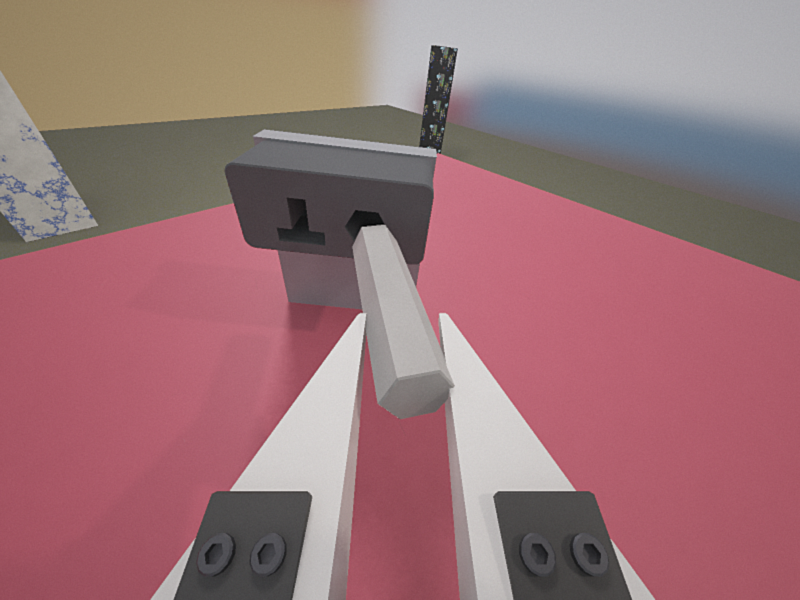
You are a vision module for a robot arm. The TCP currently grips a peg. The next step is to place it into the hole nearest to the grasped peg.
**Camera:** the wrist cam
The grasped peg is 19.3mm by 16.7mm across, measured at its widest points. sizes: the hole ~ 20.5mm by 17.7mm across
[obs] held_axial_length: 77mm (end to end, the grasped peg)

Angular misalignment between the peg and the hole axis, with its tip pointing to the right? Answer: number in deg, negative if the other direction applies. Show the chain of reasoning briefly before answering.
Tip at (374, 243)
50 mm back along its center line: (396, 320)
If it were straight, that would be at (355, 328)
The difference has a component of 37.6 px to the right
At about 3.27 px/mm, that's 37.6 / 3.27 = 11.5 mm
Its tail end leans asin(11.5 / 50) = 13° that way, so its tip points to the left
Final answer: -13

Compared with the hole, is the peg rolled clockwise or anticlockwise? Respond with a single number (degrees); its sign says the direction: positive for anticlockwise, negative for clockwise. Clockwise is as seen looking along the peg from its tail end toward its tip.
+6

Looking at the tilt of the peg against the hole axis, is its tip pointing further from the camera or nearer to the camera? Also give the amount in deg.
further, 7°

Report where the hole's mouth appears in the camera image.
(366, 229)

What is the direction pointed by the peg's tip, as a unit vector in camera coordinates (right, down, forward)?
[-0.21, -0.61, 0.77]

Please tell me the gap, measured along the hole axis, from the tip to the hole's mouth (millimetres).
11.8 mm

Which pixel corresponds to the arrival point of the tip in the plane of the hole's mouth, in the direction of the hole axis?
(377, 230)
